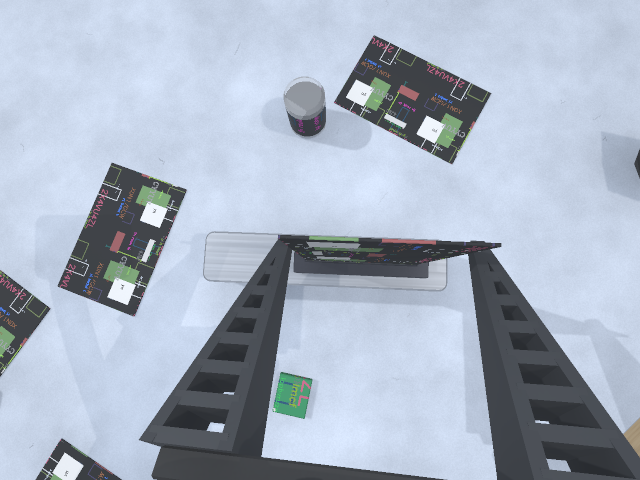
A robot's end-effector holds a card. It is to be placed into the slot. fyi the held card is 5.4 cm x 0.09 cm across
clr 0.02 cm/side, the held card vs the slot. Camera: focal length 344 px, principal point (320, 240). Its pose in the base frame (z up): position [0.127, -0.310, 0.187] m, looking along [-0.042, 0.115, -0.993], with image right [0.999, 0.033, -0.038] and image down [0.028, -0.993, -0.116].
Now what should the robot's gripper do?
It's lined up and straight, so slide it straight in.
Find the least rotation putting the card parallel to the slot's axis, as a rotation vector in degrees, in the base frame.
[0, 0, 0]
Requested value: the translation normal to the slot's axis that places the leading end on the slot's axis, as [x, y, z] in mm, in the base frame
[0.1, 0.0, 0.0]
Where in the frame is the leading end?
(360, 261)
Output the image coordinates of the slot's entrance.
(360, 261)
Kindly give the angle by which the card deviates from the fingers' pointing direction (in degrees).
59
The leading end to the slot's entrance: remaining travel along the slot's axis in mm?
Can't tell exactly when looking along the axis: roughly 0 to 16 mm. A look from the side would settle it.
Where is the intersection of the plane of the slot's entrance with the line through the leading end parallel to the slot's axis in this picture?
(360, 261)
